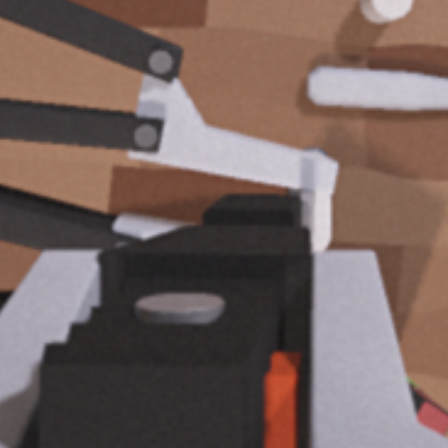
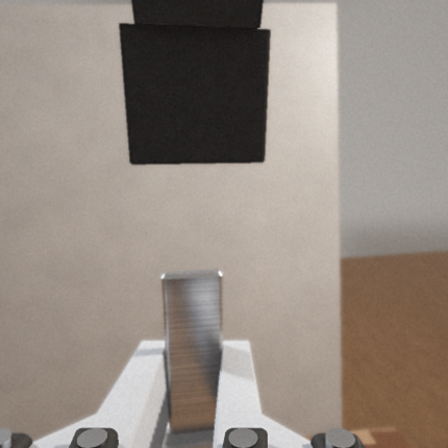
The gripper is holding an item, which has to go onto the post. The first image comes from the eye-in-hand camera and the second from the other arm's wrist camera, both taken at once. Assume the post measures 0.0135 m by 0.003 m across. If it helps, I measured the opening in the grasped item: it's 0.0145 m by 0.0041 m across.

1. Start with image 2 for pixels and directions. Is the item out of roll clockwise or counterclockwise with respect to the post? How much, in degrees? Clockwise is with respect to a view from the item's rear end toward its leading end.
0.0°
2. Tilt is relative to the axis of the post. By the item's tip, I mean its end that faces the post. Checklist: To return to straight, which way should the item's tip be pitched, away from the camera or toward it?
The tip should be pitched 2.1° toward the camera.
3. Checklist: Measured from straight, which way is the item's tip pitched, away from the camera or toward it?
The tip is pitched 2.1° away from the camera.
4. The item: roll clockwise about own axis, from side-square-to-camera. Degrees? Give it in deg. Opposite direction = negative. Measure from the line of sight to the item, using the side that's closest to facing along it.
-4.7
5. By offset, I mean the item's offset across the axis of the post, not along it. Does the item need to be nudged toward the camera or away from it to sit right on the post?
Away from it
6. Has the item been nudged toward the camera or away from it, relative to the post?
Toward it
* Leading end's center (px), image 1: [262, 267]
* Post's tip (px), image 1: [305, 238]
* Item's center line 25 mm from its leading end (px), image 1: [244, 298]
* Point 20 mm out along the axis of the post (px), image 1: [303, 255]
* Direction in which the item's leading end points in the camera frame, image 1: [0.04, 0.04, 1.00]
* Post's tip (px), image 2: [192, 271]
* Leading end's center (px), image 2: [196, 156]
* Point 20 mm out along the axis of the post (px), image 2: [189, 180]
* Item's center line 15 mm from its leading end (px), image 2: [194, 68]
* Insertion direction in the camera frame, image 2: [-0.02, 0.93, 0.36]
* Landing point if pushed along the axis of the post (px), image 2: [198, 284]
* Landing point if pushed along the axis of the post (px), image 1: [270, 243]
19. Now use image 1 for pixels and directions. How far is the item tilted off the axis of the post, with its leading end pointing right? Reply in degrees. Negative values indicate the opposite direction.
2.1
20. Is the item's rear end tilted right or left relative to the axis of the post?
Left
